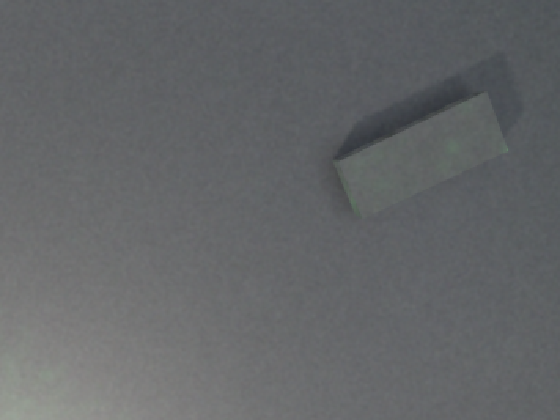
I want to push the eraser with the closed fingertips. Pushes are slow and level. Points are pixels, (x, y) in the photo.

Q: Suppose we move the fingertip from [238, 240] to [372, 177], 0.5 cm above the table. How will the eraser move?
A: It slides along with almost no turn.
